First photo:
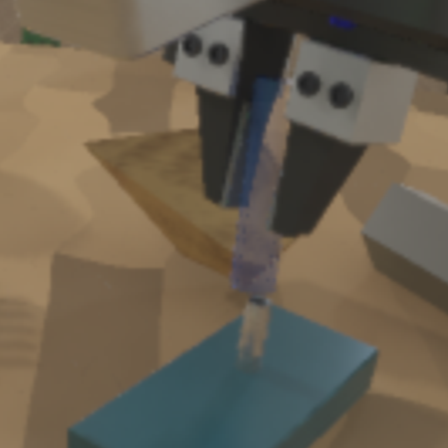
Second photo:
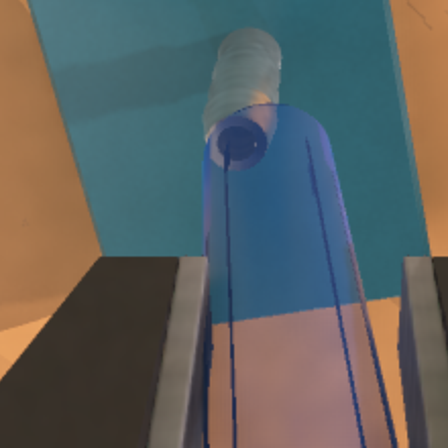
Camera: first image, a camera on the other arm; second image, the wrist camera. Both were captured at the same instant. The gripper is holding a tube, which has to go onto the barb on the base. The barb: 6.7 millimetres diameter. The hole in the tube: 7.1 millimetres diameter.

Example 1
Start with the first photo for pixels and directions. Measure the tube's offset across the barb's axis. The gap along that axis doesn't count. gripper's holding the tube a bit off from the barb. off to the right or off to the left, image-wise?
to the left
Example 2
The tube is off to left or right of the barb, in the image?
Left
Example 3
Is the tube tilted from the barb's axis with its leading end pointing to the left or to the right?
right
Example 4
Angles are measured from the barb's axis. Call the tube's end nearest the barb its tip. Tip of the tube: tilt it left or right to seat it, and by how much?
Left by 2°
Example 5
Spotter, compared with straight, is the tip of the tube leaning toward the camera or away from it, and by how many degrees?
Toward the camera, 8°
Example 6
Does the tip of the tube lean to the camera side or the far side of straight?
It leans to the camera side, by 8°.
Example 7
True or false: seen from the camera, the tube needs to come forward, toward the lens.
True
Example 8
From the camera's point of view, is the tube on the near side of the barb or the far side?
The far side.
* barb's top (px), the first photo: (259, 301)
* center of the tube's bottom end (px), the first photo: (252, 287)
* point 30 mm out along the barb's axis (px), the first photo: (280, 179)
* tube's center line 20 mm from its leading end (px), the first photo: (263, 203)
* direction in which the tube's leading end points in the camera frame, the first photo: [-0.09, 0.92, 0.37]
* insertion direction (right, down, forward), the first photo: [-0.09, 0.86, 0.50]
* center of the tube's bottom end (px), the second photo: (267, 155)
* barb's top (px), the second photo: (236, 143)
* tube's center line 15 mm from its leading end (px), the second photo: (282, 291)
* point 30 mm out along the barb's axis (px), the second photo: (192, 436)
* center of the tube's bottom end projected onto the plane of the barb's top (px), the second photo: (268, 141)
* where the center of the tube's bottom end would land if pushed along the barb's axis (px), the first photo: (250, 296)
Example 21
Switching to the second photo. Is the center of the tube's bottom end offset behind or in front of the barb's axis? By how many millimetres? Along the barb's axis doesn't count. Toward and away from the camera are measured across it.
0.6 mm in front
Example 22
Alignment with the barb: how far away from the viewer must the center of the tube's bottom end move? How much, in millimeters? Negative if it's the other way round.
0.6
